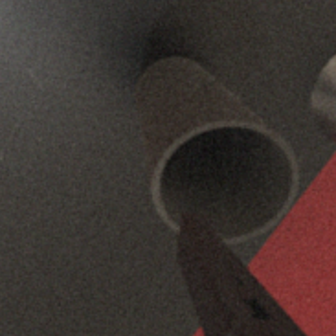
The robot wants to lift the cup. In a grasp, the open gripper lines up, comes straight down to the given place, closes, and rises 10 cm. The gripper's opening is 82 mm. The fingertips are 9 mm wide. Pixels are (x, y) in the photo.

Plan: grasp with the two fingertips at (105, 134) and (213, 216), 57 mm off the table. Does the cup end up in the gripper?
No.
